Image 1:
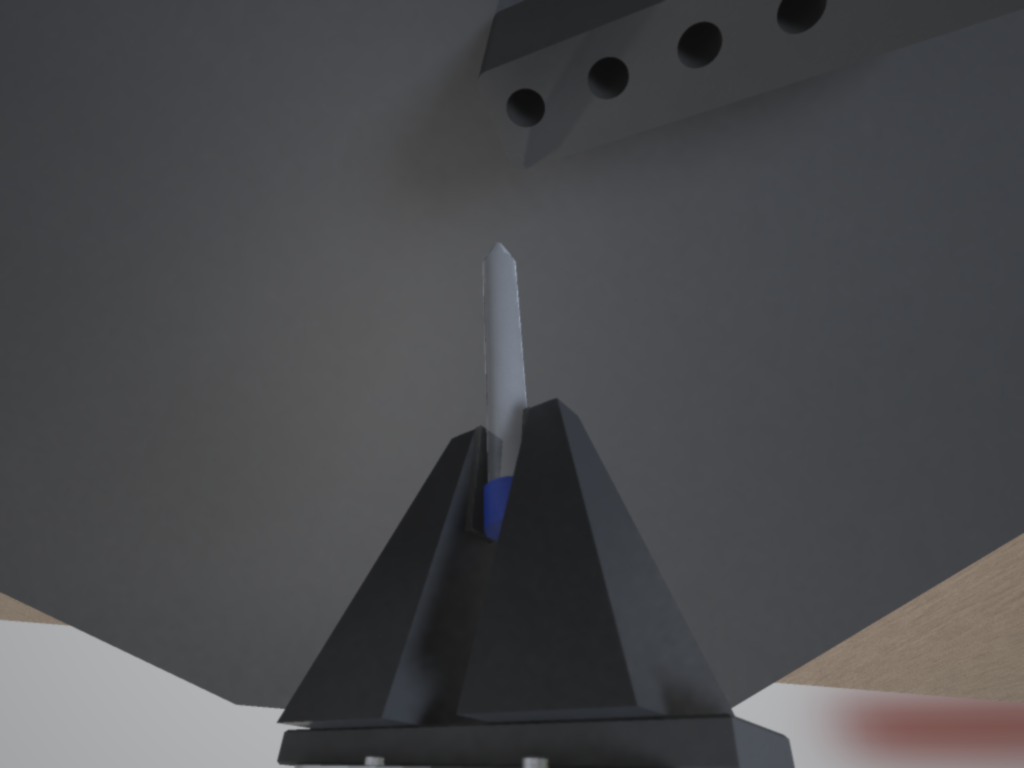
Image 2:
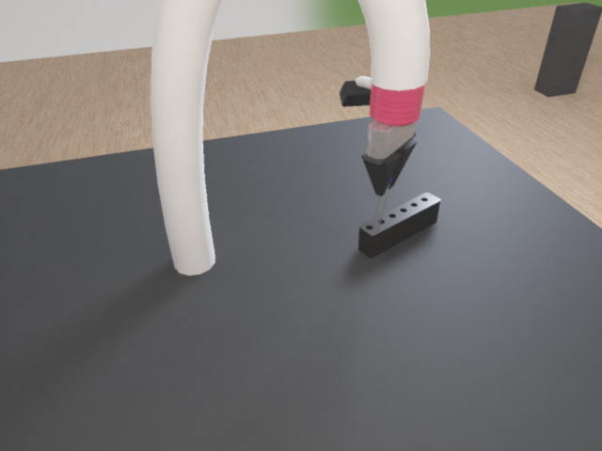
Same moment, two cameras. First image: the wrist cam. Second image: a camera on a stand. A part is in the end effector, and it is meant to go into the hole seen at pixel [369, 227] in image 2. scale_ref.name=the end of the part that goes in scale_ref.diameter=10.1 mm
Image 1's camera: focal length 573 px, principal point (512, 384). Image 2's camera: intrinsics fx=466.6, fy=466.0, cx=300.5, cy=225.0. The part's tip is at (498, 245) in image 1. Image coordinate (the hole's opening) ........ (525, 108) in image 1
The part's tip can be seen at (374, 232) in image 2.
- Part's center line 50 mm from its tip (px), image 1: (504, 369)
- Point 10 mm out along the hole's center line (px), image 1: (523, 126)
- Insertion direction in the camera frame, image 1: [0.08, -0.78, 0.62]
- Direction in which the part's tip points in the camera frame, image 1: [-0.05, -0.79, 0.61]
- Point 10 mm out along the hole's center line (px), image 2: (369, 222)
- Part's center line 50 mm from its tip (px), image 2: (381, 202)
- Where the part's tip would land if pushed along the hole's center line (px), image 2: (373, 242)
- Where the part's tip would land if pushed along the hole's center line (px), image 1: (502, 212)
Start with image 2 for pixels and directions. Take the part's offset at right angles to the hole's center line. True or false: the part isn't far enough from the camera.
True
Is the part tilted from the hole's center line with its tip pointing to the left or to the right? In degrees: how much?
Left, 6.8 degrees
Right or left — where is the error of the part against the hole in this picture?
Right
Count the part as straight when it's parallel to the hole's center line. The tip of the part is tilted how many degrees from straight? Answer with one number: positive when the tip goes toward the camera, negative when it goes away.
+2.2°
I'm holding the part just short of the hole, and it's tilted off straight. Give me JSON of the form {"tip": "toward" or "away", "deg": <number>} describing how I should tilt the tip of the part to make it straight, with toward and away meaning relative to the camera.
{"tip": "away", "deg": 2.2}
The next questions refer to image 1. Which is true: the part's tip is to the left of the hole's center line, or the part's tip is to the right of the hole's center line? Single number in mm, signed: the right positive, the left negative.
-3
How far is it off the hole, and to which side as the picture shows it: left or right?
3 mm to the left
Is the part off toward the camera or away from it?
away
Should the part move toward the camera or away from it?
toward
